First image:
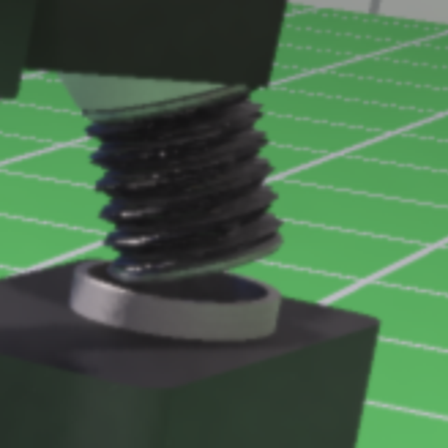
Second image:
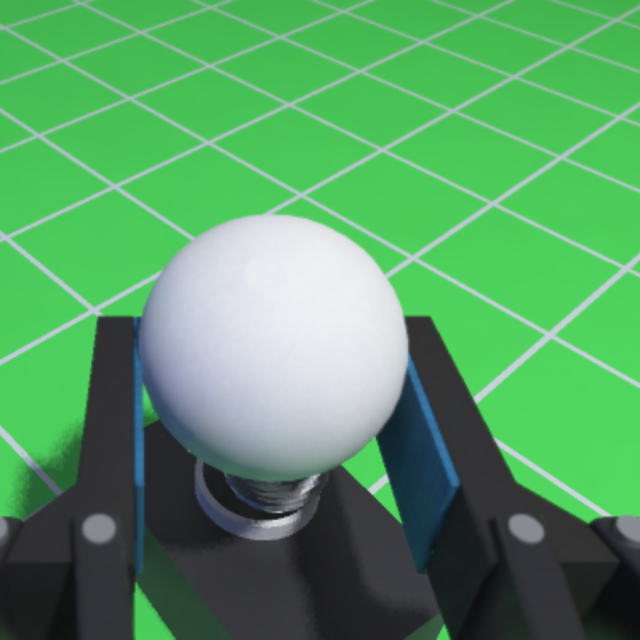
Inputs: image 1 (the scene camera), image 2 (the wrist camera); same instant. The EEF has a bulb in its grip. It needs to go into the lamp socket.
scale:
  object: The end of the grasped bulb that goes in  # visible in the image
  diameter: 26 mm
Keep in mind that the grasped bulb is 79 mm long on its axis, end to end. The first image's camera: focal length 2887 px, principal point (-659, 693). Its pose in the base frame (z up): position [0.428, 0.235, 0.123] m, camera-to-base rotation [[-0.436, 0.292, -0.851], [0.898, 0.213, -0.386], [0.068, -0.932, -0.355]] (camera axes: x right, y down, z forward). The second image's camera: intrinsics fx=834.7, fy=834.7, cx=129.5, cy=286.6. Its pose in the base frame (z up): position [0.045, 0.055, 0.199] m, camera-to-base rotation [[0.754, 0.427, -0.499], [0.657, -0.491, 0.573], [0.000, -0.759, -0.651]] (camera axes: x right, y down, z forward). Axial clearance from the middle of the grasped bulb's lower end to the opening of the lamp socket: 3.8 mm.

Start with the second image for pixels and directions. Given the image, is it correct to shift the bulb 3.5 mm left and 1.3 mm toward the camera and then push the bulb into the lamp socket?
No. Tilt the bulb's rear end 5 degrees right and 18 degrees away from the camera, pivoting on its leading end. Then make that move, and push it straight in.
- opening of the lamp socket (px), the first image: (177, 281)
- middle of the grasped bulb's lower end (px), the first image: (196, 261)
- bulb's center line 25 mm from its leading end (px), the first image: (169, 94)
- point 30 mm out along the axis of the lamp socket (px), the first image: (212, 79)
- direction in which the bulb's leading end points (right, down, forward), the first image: [0.24, 0.94, 0.26]
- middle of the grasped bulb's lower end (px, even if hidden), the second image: (275, 461)
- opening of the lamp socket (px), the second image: (258, 472)
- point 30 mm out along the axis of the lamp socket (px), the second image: (272, 386)
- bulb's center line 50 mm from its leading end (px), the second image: (270, 360)
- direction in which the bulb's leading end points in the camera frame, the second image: [0.16, 0.55, 0.82]
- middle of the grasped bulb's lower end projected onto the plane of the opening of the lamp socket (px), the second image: (273, 471)
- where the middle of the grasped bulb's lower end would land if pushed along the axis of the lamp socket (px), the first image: (192, 287)

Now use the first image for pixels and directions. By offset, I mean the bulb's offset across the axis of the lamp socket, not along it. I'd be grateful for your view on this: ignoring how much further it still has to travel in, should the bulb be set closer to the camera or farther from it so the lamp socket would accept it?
farther

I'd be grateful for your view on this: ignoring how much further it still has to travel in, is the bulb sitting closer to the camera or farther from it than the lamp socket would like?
closer
